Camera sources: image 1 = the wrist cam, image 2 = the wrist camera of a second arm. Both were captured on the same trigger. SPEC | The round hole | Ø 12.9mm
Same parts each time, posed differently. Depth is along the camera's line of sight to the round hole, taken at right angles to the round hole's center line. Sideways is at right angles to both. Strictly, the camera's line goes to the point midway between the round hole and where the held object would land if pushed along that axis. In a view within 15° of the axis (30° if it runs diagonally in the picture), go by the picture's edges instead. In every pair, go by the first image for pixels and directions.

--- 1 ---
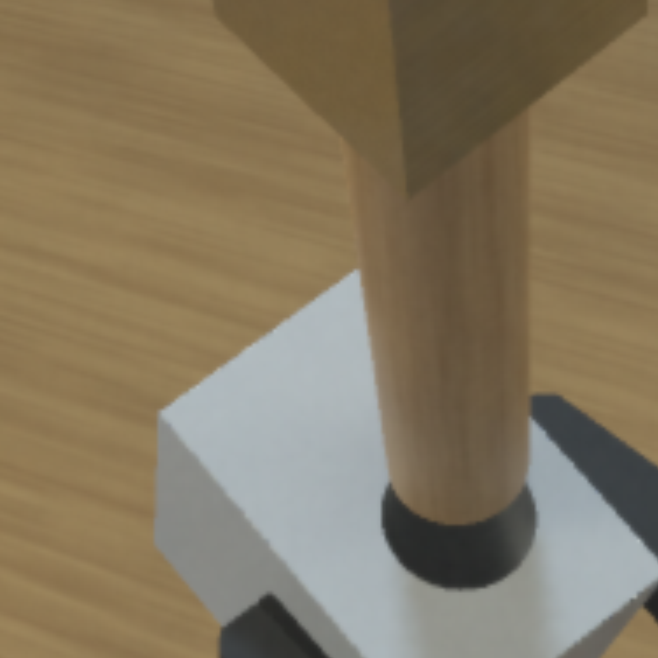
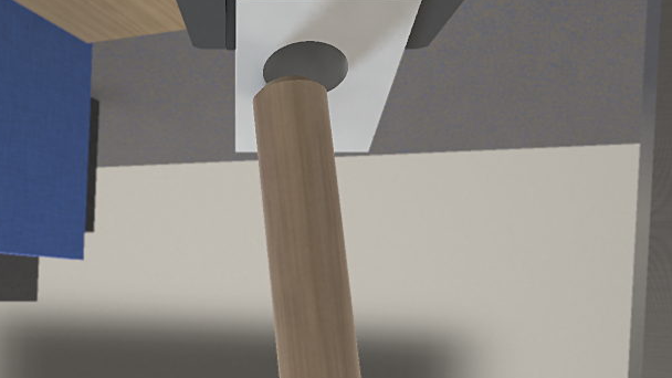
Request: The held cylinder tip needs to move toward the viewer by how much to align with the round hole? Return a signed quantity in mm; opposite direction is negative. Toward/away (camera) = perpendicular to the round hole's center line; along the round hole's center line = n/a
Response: 3

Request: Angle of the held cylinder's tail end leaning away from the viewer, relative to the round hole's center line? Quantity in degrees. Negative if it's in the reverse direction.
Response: 0
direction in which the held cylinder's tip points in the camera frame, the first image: [0.18, 0.34, 0.92]

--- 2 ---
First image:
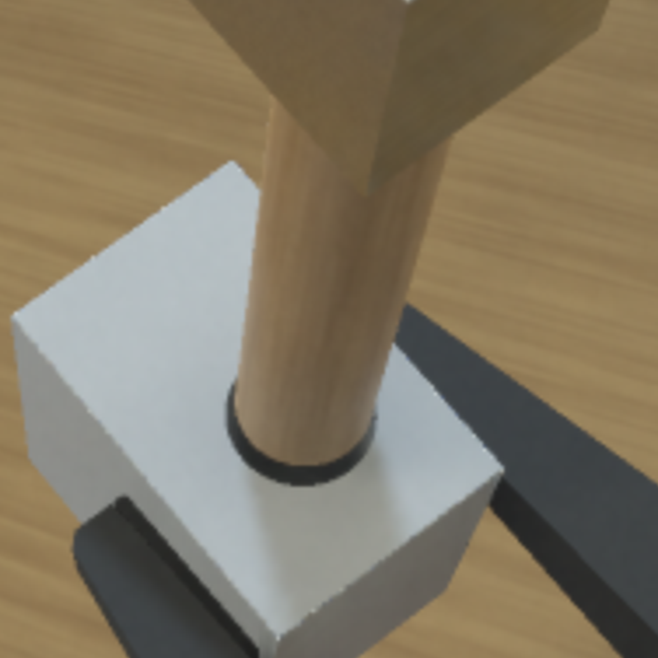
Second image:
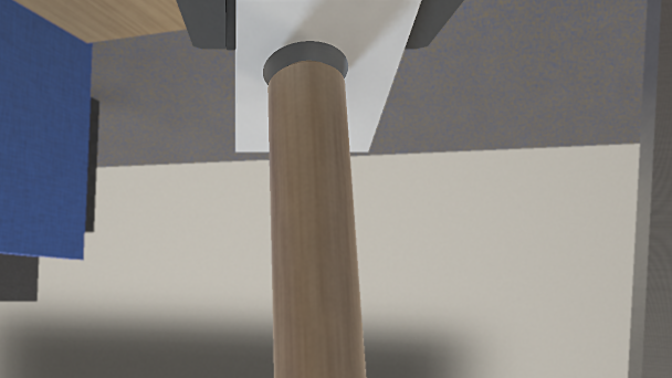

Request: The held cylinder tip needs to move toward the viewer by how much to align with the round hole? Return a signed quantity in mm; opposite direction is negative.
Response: 0

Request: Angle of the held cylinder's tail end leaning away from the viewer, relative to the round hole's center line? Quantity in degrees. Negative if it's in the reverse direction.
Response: 0
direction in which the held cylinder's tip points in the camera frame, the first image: [0.00, 0.26, 0.96]

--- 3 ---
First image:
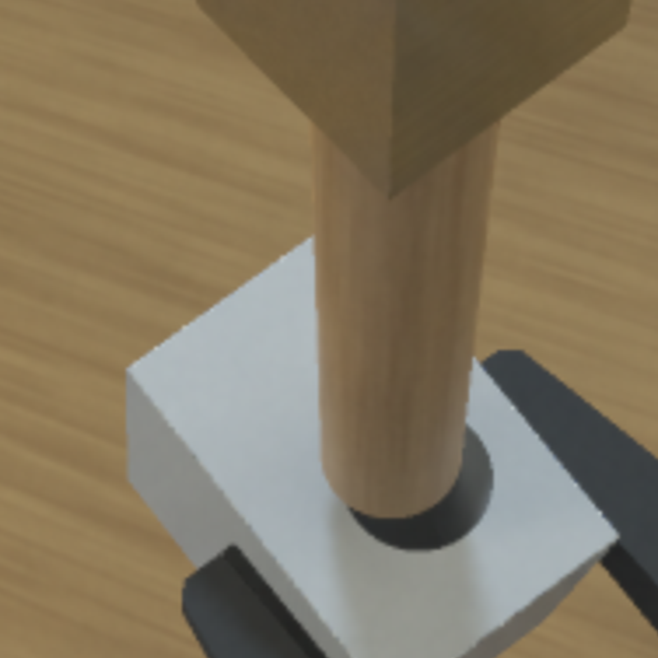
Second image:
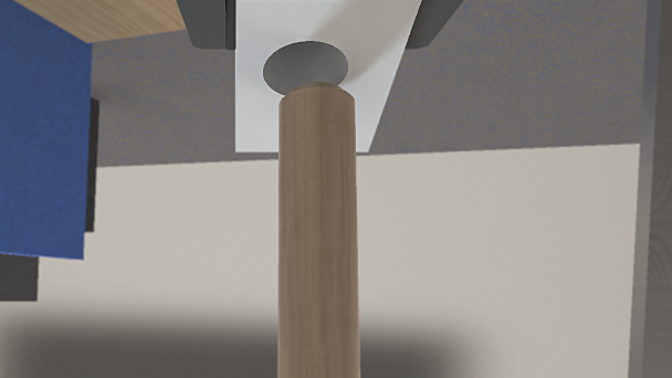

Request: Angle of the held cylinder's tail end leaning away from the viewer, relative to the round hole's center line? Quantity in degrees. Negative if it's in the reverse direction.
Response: 6
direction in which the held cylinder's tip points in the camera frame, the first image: [0.10, 0.33, 0.94]
